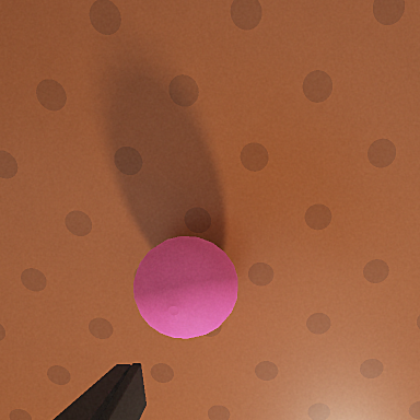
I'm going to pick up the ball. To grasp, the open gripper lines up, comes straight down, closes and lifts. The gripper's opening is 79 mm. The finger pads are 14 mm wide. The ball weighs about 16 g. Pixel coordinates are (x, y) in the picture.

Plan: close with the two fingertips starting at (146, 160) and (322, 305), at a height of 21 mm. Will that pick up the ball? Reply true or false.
false
